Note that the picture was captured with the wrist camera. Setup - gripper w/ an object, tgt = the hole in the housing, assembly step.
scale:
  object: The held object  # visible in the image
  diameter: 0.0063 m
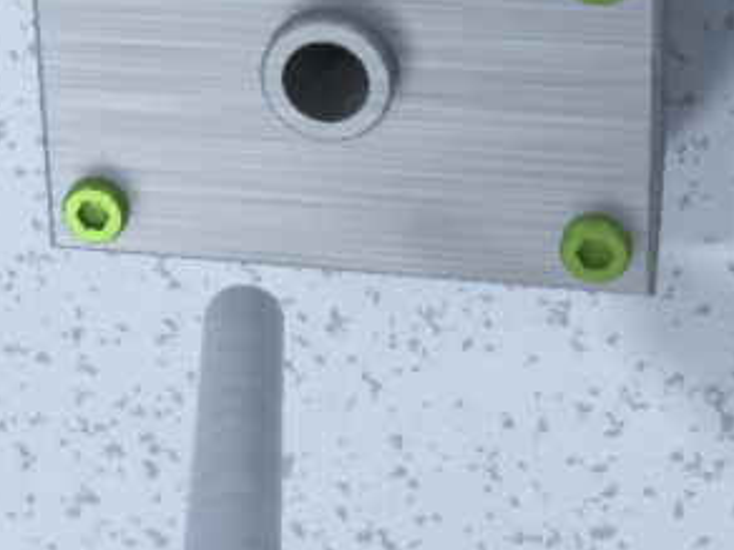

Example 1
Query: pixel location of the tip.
(243, 321)
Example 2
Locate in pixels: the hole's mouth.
(325, 82)
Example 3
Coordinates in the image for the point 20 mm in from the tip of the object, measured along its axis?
(237, 455)
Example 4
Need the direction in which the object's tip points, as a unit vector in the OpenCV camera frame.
[0.07, -0.23, 0.97]
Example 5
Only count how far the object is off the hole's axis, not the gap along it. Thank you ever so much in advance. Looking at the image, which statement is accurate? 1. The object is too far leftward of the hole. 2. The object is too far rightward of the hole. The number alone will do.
2
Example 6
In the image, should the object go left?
Yes
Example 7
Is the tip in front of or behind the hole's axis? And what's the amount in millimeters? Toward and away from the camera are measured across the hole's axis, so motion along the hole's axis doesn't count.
behind, 3 mm
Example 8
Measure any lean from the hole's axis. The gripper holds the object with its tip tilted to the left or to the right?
The tip is tilted to the left.
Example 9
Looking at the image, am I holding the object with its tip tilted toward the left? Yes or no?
Yes
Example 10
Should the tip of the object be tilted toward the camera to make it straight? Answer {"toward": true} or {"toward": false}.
{"toward": true}
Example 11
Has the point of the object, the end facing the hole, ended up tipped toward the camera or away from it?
Away from it
